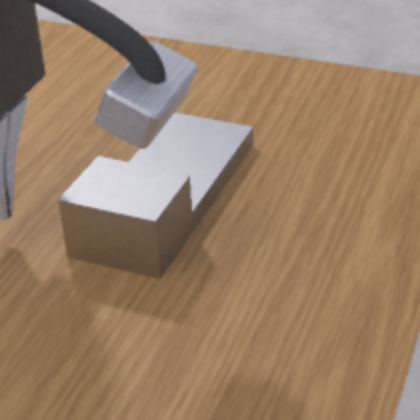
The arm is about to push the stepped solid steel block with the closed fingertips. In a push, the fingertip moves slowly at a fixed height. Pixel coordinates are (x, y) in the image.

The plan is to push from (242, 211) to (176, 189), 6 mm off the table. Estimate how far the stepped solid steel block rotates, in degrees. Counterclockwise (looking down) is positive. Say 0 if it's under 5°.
19
